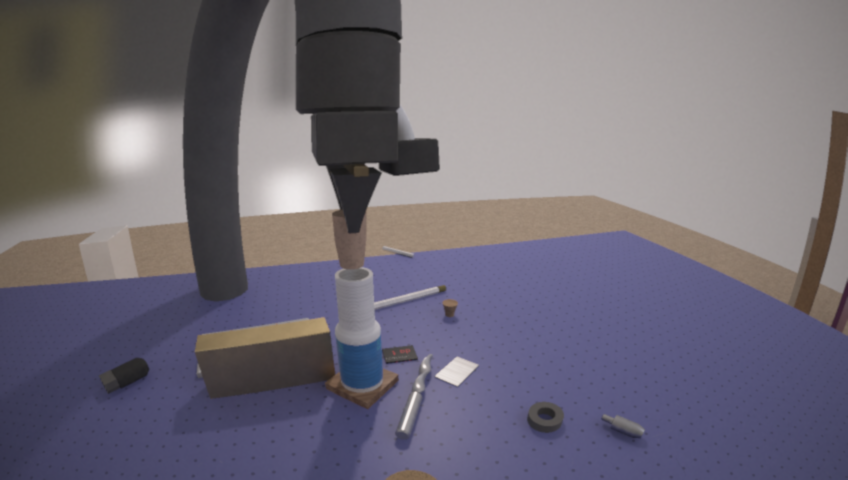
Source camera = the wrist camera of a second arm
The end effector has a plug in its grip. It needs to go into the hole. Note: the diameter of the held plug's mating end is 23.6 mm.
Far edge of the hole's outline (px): (353, 268)
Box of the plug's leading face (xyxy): [340, 260, 364, 269]
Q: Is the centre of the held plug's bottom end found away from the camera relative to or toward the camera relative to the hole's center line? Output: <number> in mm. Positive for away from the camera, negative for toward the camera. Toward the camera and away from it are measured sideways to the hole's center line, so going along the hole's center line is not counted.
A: -2
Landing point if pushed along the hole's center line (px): (352, 275)
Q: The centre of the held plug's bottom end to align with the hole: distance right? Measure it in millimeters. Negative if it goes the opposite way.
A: 1
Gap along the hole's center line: 8 mm
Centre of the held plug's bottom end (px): (351, 264)
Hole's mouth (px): (353, 274)
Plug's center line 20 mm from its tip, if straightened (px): (350, 239)
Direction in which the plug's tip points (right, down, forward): [-0.01, 0.95, 0.31]
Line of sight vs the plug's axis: 68°
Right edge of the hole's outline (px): (369, 273)
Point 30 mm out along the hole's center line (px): (351, 236)
